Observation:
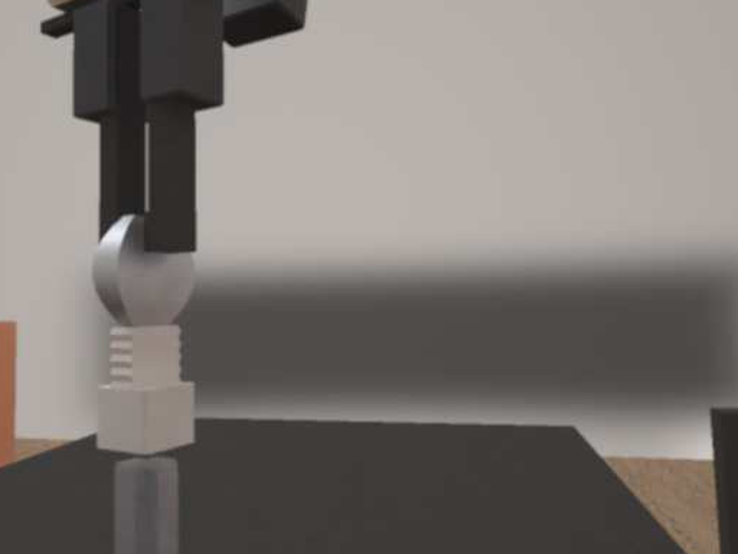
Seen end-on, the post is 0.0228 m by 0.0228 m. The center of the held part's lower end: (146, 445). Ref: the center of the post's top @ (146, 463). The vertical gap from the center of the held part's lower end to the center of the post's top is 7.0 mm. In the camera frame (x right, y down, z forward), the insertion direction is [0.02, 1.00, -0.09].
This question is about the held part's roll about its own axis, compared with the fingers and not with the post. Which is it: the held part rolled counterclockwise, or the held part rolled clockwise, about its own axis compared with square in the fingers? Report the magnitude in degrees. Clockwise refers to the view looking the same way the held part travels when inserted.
0 degrees
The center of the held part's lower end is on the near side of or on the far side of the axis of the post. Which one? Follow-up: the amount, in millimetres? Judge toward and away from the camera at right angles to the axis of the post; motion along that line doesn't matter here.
Hard to tell from this view: somewhere between 4.0 mm to the near side and 7.0 mm to the far side. I'd look again from closer, or from another side.
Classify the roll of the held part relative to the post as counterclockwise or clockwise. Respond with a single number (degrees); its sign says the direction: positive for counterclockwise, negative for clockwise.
0
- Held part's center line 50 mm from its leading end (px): (146, 316)
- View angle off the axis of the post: 78 degrees
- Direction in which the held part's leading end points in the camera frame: [0.02, 1.00, -0.09]
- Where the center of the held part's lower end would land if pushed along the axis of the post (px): (146, 463)
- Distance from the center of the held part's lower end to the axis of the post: 0.0 mm
